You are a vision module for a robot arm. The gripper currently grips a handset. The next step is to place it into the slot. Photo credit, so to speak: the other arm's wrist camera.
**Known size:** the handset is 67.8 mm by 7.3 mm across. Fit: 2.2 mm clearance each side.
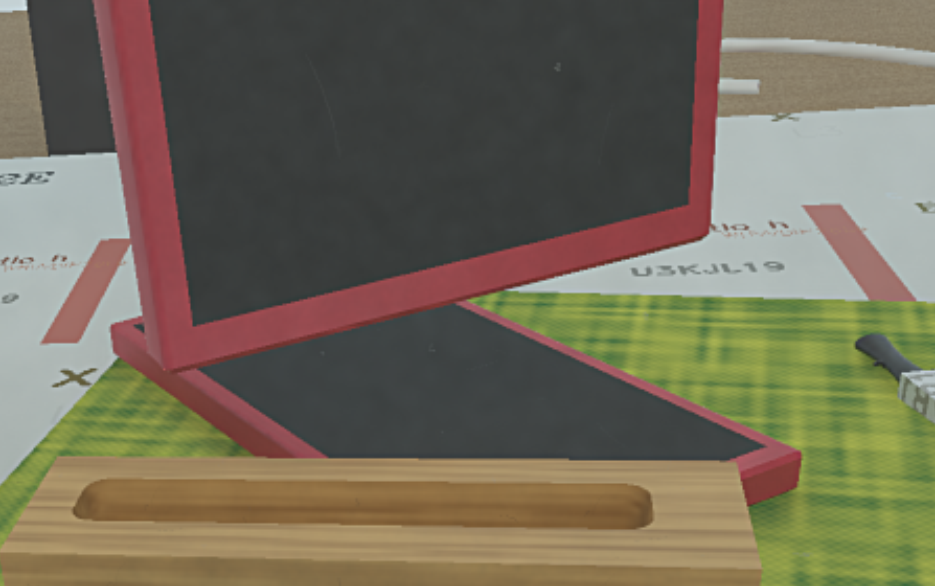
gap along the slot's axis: 26.7 mm
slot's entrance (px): x=353, y=502
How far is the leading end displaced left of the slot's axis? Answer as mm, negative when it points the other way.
-10.4
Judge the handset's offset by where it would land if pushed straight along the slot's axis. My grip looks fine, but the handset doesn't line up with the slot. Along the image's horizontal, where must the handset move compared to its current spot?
To the left of it.
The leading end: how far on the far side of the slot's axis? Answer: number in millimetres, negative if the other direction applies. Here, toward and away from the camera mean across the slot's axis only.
-1.4
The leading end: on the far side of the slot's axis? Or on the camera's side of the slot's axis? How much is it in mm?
camera's side, 1.4 mm
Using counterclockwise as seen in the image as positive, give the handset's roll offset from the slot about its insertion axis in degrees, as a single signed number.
30
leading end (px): x=437, y=298
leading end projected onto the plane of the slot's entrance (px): x=437, y=505
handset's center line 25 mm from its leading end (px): x=427, y=68
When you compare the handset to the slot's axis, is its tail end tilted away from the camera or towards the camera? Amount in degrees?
away, 1°
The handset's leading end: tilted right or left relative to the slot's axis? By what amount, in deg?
right, 2°
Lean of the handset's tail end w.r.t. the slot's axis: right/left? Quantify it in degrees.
left, 2°
